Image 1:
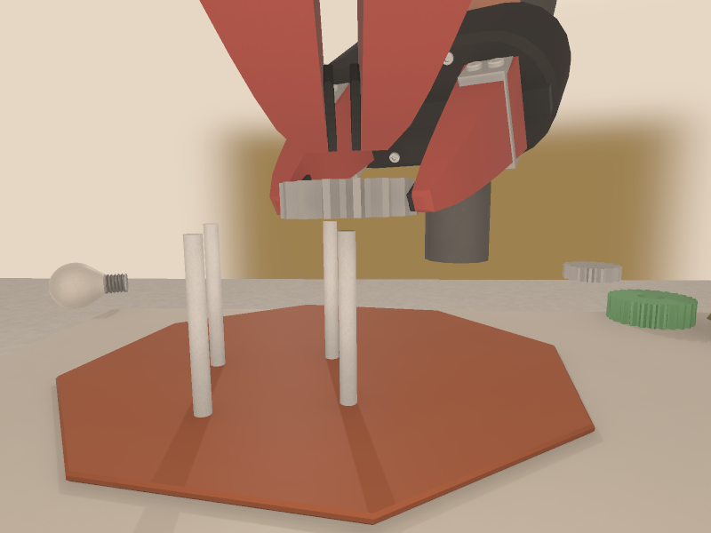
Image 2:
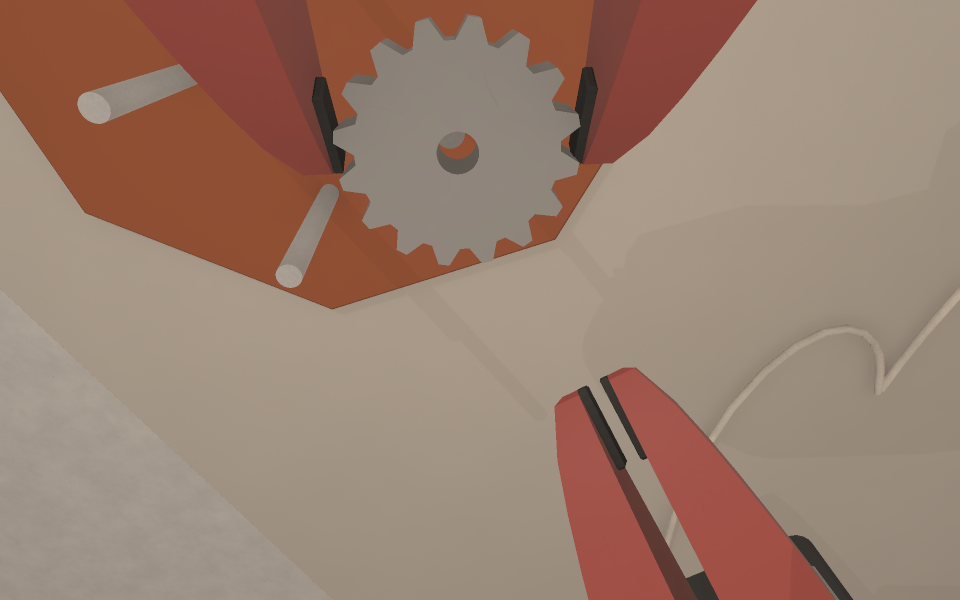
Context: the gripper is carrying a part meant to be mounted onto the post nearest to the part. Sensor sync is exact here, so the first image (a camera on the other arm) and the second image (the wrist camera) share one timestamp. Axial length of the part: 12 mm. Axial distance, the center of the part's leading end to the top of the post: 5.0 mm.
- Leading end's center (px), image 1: [349, 216]
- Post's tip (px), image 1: [346, 230]
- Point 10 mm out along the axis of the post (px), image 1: [346, 201]
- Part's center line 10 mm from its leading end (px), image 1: [348, 187]
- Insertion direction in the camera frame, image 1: [0.01, 0.99, 0.15]
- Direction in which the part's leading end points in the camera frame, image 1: [0.03, 0.99, 0.12]
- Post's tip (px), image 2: [450, 134]
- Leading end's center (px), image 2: [457, 139]
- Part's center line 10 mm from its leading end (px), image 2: [457, 151]
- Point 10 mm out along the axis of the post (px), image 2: [451, 145]
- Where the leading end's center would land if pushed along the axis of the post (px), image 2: [456, 134]
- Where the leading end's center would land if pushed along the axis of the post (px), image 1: [349, 230]
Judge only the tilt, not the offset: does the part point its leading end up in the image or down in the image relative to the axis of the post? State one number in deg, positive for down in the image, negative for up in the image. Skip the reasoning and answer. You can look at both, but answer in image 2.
1
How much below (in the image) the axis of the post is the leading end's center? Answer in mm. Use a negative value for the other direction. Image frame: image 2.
0.0
